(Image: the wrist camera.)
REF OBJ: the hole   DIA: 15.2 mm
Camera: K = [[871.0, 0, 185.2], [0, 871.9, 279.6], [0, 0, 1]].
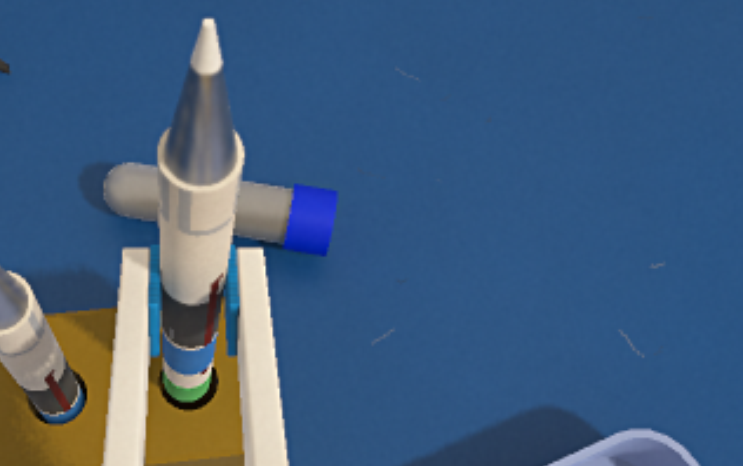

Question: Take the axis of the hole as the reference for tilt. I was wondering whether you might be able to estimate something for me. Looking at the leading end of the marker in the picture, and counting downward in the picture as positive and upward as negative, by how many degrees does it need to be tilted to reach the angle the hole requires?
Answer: -2°
